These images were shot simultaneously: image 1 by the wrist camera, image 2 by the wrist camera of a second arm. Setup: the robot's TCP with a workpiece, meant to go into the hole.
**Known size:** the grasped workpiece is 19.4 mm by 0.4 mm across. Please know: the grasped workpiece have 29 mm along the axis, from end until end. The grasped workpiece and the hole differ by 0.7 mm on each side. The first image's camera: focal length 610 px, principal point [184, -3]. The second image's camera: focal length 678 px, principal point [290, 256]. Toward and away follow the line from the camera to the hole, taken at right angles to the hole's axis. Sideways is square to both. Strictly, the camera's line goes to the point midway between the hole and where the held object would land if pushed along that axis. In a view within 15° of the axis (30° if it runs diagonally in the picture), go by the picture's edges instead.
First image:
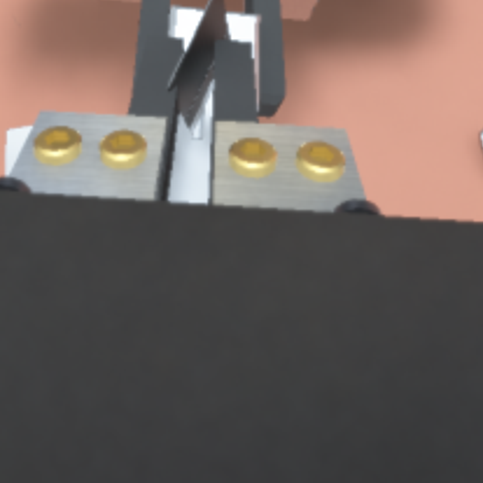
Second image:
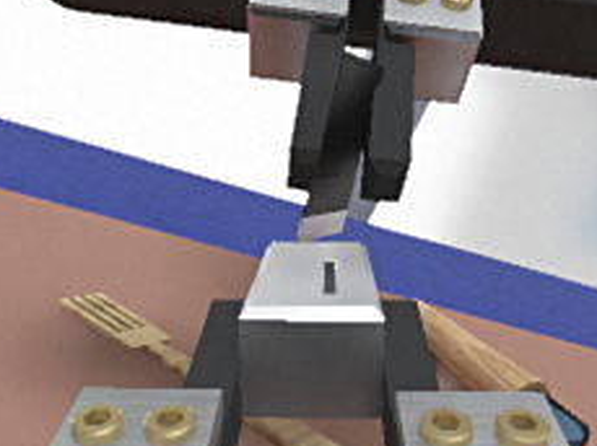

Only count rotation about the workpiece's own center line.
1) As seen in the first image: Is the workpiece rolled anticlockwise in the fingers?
no

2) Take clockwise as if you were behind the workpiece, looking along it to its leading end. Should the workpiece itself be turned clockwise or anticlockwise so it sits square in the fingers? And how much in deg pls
anticlockwise, 21 degrees
